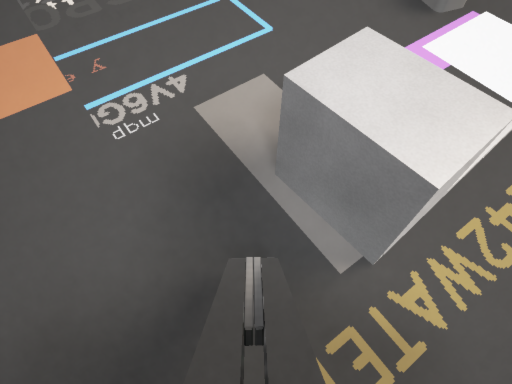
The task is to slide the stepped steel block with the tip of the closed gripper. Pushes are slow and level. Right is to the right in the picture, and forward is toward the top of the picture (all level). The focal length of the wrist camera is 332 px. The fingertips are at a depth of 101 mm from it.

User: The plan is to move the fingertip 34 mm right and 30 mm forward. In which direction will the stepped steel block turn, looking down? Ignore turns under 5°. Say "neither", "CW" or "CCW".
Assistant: neither
